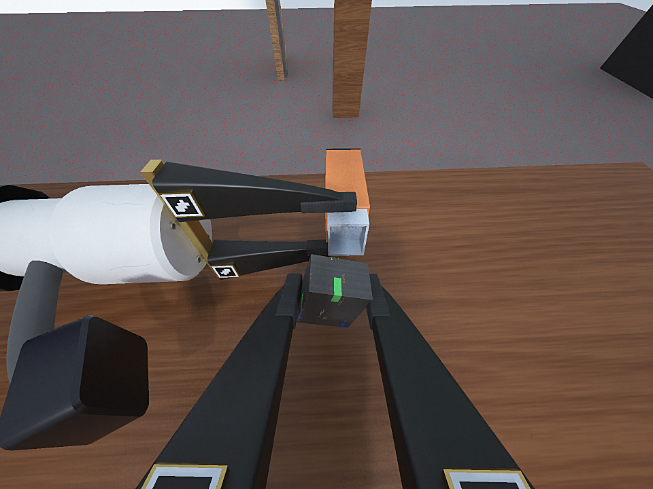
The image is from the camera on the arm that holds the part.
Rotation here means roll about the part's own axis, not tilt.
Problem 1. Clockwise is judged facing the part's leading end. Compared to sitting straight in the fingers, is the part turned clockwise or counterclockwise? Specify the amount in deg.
15° counterclockwise

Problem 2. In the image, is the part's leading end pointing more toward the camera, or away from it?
away
